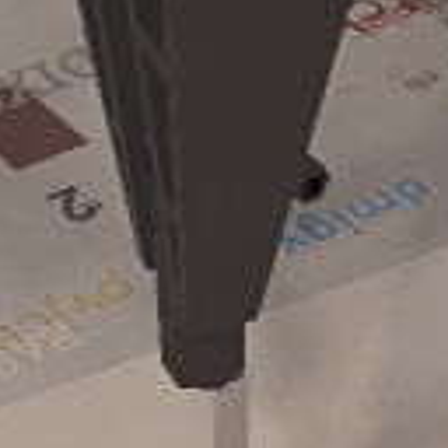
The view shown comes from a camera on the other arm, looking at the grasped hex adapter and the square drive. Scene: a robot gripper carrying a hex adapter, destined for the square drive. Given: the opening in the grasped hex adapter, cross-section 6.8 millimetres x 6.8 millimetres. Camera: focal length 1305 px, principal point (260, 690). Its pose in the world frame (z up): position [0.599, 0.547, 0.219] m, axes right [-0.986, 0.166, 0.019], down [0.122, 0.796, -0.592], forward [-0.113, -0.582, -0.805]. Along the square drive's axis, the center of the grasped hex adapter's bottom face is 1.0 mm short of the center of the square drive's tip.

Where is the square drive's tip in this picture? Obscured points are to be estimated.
(228, 371)
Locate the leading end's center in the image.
(203, 366)
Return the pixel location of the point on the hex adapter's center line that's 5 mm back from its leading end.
(202, 342)
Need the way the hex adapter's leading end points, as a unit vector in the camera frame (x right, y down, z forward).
[0.00, 0.62, 0.79]
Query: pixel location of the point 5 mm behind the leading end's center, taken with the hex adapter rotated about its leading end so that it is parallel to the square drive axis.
(203, 343)
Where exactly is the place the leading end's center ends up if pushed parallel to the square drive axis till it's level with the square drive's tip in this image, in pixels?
(203, 371)
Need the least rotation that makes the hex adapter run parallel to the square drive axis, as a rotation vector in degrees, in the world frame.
[-2, -1, 0]
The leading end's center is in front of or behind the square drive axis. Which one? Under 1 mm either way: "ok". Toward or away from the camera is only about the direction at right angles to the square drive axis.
ok
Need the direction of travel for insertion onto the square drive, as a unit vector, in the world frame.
[0.00, 0.00, -1.00]
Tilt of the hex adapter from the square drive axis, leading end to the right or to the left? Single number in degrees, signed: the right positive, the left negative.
1
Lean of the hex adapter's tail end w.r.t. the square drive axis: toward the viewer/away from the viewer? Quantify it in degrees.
2 deg away
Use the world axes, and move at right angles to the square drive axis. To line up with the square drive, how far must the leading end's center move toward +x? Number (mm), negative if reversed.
-4.2
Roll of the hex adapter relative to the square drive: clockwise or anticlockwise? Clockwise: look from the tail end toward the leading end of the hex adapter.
clockwise
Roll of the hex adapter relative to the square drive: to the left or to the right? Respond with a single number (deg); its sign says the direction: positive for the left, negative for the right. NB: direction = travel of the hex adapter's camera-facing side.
13
